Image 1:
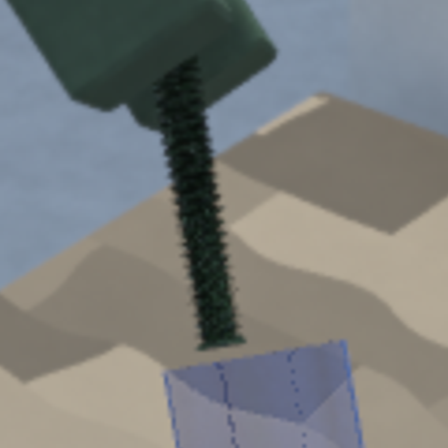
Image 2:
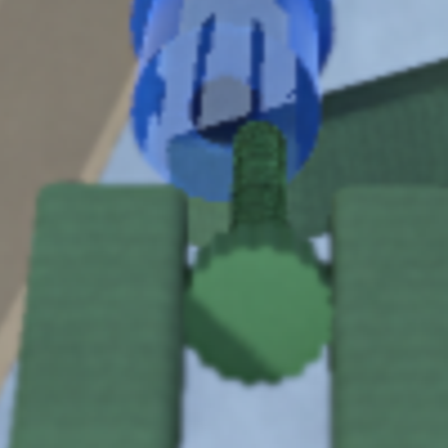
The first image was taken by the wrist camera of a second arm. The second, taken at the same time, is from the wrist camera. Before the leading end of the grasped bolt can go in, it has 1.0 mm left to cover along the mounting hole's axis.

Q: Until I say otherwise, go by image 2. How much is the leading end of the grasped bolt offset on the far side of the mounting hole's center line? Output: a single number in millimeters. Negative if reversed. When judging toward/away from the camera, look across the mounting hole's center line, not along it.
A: 1.7
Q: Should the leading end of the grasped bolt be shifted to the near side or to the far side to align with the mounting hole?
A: Near side
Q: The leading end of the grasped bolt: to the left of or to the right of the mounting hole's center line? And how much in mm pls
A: Right, 2.7 mm
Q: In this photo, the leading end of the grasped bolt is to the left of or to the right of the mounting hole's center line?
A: Right
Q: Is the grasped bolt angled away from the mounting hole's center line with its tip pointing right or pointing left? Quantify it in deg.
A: 0°
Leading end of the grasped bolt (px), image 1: [221, 347]
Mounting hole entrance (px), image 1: [254, 355]
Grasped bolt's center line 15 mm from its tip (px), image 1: [188, 148]
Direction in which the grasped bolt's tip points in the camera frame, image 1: [0.16, 0.99, 0.05]
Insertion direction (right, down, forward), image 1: [0.17, 0.98, 0.04]
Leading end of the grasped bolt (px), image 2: [259, 143]
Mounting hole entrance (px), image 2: [225, 115]
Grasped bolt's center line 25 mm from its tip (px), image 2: [258, 285]
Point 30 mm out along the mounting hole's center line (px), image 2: [211, 288]
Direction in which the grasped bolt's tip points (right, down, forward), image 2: [0.00, -0.34, 0.94]
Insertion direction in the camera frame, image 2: [0.01, -0.35, 0.94]
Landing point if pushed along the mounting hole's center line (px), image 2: [260, 138]
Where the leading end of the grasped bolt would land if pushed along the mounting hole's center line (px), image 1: [224, 360]
